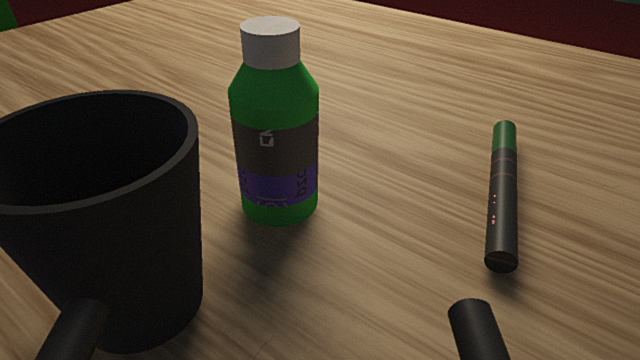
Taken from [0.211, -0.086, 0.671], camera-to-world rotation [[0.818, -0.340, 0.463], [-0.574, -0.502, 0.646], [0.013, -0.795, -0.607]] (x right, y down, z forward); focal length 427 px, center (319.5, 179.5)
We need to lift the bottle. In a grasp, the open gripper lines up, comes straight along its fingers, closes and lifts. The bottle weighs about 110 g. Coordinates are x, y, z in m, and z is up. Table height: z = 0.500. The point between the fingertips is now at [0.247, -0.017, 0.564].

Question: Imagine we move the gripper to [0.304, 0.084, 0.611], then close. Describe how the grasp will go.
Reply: It slips out as the fingers close.

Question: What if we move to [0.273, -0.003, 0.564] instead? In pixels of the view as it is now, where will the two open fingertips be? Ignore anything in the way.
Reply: [181, 243] and [469, 244]

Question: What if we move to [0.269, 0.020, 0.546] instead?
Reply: [158, 245] and [405, 246]

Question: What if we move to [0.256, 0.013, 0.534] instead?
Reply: [135, 291] and [389, 292]

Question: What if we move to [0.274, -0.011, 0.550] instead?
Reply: [198, 285] and [478, 286]

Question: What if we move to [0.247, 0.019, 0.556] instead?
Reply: [91, 251] and [366, 252]

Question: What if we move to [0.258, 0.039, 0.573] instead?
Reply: [94, 176] and [357, 178]
